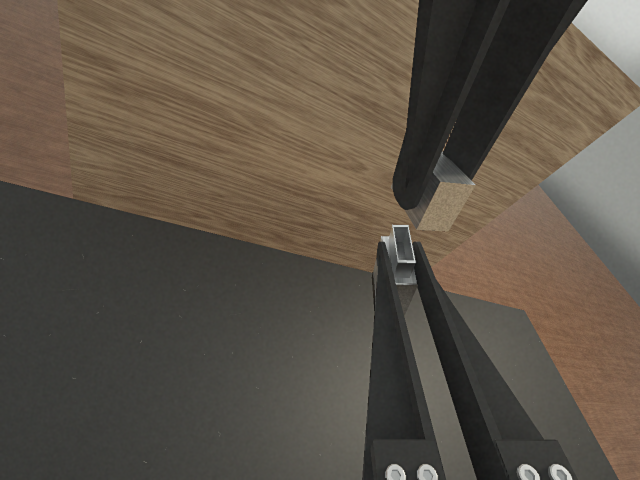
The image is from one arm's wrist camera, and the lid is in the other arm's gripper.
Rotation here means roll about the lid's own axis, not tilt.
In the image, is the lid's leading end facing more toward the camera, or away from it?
Away
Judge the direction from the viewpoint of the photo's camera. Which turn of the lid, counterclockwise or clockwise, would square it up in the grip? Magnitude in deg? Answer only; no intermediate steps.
Counterclockwise, 10.2°
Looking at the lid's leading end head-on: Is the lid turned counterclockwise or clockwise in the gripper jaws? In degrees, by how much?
Counterclockwise, 10.2°
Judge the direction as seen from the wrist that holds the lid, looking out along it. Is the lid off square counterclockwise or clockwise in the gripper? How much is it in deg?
Clockwise, 10.2°
